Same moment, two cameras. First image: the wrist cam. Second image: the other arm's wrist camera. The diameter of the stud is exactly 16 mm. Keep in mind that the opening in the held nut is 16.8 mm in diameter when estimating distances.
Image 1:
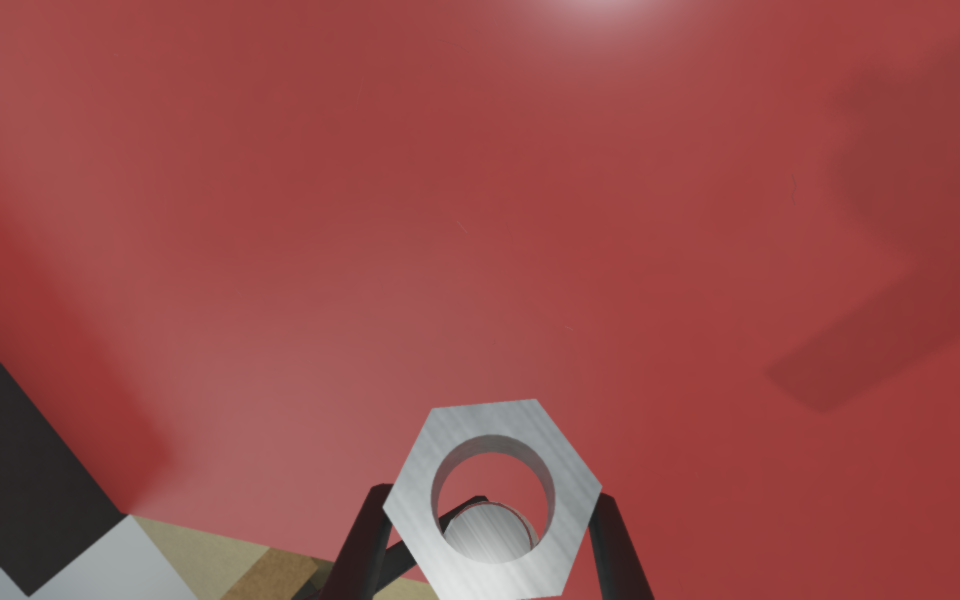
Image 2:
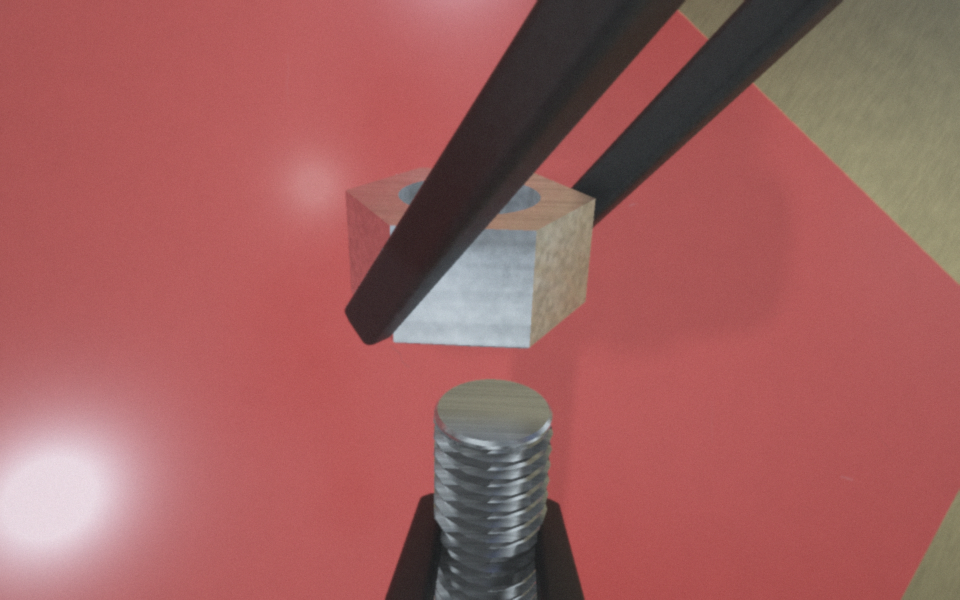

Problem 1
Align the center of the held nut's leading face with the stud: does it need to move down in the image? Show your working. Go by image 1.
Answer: Leading end at (492, 507), stud at (487, 548)
Gap along the axis ≈ 13.7 mm
Pushed straight on, it lands at (492, 516)
Its miss has a component of 32.2 px up in the image
Scale that way ≈ 6.21 px/mm
Offset = 32.2 / 6.21 = 5.2 mm
=> yes
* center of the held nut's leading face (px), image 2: (467, 299)
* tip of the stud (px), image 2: (493, 408)
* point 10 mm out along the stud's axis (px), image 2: (496, 339)
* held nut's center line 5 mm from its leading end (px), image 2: (468, 262)
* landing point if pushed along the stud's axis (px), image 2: (466, 391)
